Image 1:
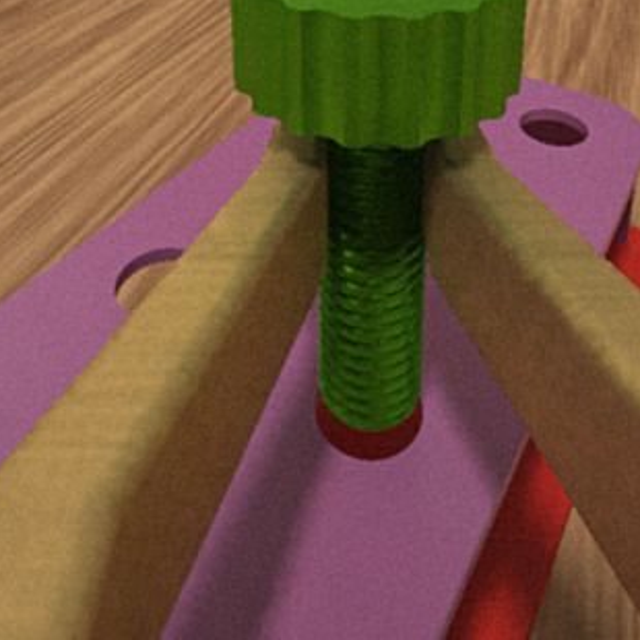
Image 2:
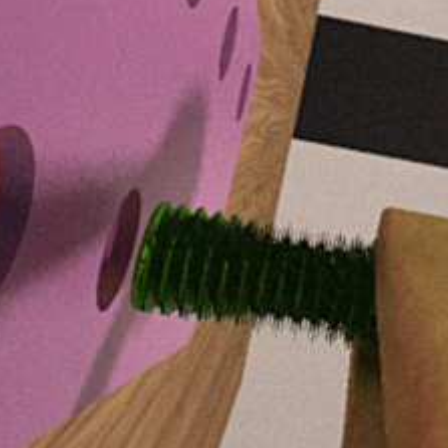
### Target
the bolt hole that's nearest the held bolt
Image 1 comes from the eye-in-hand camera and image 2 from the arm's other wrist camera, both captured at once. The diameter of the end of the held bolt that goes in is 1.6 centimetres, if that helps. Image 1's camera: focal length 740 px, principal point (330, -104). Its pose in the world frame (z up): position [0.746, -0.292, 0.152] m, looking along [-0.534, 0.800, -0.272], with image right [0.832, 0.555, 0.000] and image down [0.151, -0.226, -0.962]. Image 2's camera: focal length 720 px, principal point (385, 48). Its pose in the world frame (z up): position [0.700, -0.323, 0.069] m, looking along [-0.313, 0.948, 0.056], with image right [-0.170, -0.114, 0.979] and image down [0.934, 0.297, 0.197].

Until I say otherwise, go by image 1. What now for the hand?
It's lined up and straight, so guide it straight in.
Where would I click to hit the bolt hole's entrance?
(368, 406)
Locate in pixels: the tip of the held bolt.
(369, 385)
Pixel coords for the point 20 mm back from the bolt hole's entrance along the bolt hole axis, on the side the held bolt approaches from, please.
(370, 302)
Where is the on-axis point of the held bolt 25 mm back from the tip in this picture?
(372, 252)
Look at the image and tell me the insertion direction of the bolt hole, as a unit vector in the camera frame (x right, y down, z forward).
[0.00, 0.96, 0.27]
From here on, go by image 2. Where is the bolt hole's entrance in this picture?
(120, 248)
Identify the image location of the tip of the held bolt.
(148, 254)
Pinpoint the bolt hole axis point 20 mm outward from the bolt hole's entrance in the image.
(260, 273)
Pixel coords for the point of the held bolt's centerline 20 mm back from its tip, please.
(288, 279)
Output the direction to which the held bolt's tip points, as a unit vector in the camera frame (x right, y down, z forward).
[-0.98, -0.19, -0.05]
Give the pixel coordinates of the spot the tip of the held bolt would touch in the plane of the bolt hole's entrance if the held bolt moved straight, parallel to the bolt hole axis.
(120, 249)
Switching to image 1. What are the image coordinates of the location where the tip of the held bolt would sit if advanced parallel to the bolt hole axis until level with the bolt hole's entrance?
(369, 405)
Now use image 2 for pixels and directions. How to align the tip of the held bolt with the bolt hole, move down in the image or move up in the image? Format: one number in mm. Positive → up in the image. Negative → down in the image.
0.1
